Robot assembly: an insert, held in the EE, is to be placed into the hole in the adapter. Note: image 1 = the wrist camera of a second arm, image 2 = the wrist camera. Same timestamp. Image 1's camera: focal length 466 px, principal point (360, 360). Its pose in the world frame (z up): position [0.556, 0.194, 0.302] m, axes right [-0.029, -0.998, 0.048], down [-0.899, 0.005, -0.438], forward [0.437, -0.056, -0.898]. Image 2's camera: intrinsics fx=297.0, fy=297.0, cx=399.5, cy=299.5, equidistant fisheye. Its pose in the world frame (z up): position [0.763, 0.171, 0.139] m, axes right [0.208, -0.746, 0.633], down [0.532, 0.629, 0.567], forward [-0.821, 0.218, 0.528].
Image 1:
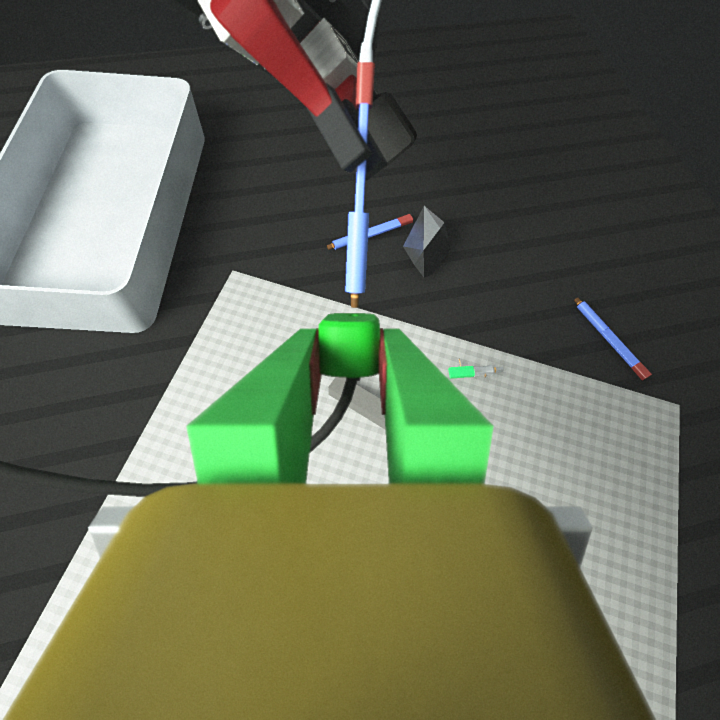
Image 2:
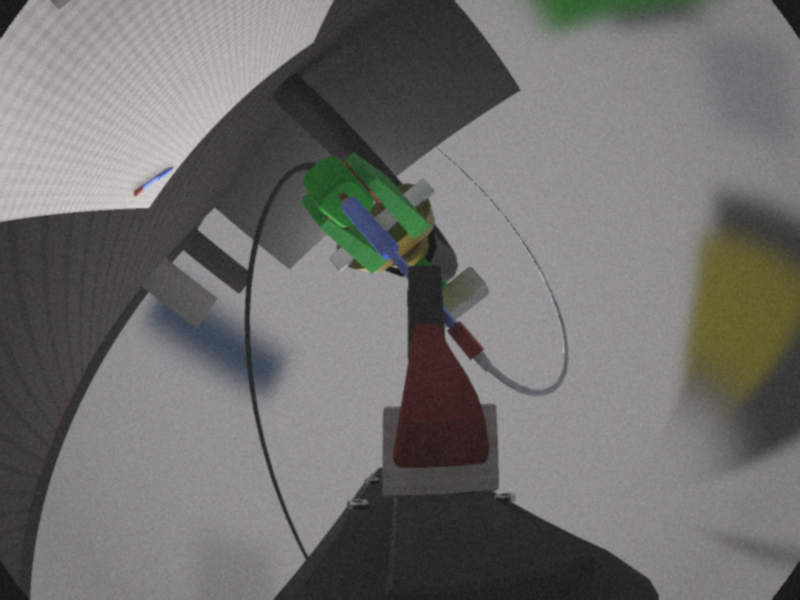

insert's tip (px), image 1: (354, 307)
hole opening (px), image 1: (353, 315)
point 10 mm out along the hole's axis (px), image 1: (353, 286)
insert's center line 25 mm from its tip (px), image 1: (357, 235)
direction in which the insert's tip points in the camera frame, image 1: [-0.05, 0.96, 0.27]
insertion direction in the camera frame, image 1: [-0.01, 0.98, 0.20]
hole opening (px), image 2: (344, 198)
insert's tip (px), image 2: (341, 195)
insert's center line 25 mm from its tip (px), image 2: (378, 237)
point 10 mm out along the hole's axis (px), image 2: (355, 213)
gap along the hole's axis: 2 mm
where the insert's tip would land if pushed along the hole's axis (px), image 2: (339, 192)
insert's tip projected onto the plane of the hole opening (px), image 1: (354, 313)
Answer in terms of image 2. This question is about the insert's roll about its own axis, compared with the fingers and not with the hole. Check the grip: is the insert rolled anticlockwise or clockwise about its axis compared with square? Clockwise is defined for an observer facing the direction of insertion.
anticlockwise
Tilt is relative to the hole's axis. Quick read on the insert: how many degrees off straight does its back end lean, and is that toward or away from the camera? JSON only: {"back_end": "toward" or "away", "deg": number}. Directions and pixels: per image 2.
{"back_end": "away", "deg": 4}
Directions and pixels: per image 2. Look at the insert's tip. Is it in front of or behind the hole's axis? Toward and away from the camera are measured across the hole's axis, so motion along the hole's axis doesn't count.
in front
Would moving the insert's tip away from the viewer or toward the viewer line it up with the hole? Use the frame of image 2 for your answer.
away
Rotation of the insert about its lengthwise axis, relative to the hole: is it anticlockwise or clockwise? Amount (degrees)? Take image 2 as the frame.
Unclear from this view: probably between 26° clockwise and 10° anticlockwise. I'd look again from closer, or from another side.
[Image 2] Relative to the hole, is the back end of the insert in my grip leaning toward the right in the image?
Yes
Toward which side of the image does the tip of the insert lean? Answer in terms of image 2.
Left
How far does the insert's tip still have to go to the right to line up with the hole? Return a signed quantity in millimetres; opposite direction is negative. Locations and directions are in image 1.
0
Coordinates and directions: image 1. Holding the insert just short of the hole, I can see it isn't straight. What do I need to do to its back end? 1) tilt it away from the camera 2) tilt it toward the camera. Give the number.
1
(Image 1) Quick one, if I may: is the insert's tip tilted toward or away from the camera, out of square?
Away
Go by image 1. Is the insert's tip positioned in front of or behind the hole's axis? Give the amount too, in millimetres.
behind, 5 mm
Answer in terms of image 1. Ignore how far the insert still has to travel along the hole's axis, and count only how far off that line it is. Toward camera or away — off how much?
5 mm away from the camera.
